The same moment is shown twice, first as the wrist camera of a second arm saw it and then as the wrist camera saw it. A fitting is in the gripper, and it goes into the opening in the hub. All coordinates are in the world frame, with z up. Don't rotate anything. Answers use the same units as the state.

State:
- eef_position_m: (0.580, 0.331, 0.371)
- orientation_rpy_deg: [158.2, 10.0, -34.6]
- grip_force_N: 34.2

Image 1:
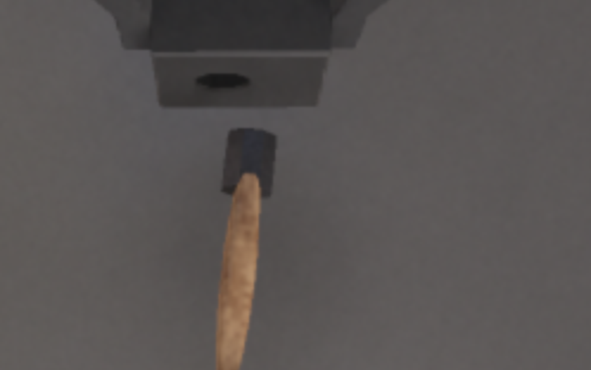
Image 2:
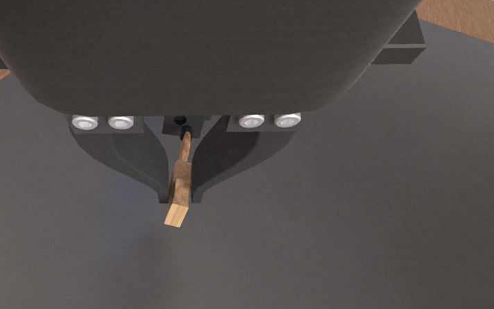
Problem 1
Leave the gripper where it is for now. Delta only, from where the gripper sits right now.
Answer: (0.000, 0.000, 0.000)
